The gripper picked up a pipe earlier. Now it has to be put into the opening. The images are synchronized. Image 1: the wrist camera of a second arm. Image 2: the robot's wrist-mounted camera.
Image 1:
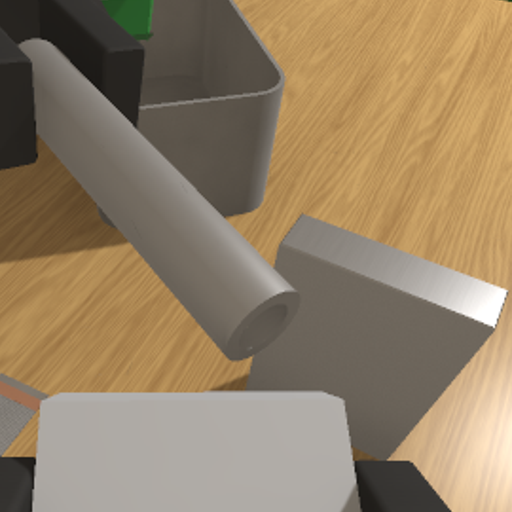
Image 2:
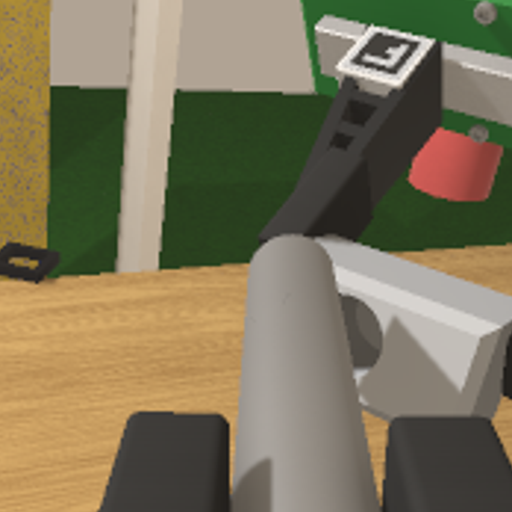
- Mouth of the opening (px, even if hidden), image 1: [209, 413]
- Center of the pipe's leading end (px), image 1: [263, 327]
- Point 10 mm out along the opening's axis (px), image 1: [206, 361]
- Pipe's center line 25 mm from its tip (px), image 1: [175, 231]
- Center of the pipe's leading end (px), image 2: [291, 275]
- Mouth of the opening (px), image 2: [342, 336]
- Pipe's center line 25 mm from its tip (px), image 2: [294, 339]
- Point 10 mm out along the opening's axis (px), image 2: [317, 347]
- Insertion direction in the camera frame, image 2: [0.55, -0.19, 0.82]
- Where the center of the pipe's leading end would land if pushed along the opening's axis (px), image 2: [318, 268]
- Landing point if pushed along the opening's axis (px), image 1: [269, 388]
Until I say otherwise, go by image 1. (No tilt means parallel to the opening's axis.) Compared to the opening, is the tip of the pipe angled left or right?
Right.
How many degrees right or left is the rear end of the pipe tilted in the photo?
33° left.
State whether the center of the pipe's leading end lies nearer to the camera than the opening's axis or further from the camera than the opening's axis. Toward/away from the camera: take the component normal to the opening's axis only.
Nearer
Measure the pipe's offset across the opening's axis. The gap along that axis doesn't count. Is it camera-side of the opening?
Yes.
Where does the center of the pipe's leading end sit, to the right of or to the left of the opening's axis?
Right
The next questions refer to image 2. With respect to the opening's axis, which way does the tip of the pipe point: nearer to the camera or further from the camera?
Further
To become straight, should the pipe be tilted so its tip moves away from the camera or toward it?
It should be tilted so its tip moves toward the camera.
